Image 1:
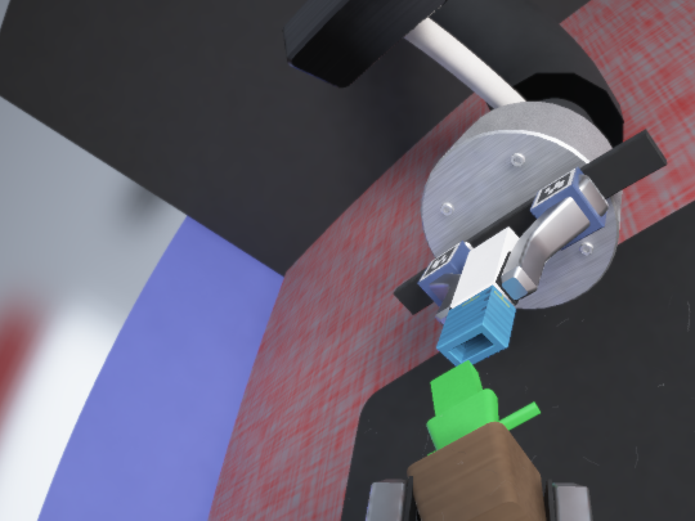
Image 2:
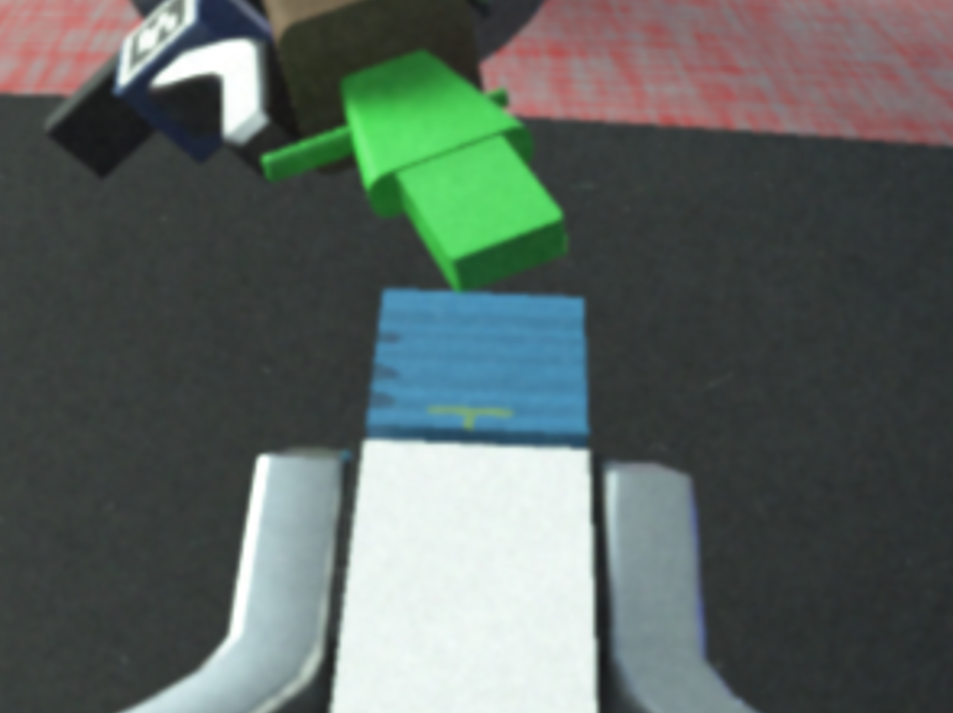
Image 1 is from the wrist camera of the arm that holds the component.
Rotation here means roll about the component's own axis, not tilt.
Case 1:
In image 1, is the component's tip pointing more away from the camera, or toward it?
Away
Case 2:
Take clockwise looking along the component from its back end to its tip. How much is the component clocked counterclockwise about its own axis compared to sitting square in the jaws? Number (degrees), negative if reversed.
30
